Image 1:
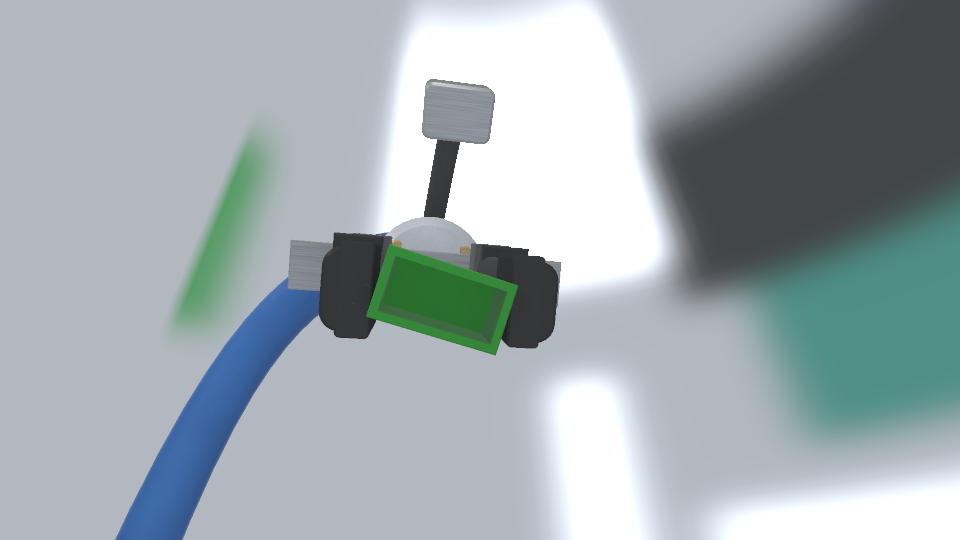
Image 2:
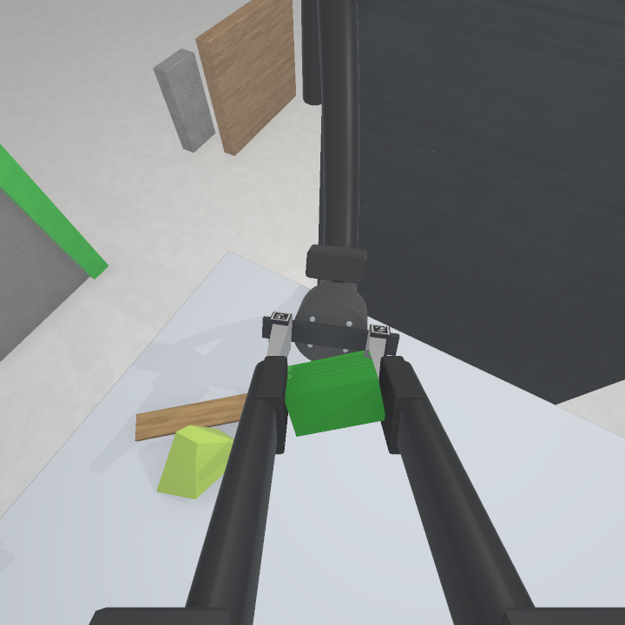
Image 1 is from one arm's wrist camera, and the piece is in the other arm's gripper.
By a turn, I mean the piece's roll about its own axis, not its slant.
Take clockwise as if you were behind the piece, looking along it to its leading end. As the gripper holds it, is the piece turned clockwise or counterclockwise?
Counterclockwise
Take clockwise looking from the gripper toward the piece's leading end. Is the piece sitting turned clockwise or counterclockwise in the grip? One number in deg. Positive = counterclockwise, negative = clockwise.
+13
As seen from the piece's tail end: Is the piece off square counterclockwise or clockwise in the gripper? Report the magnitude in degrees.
Counterclockwise, 13°
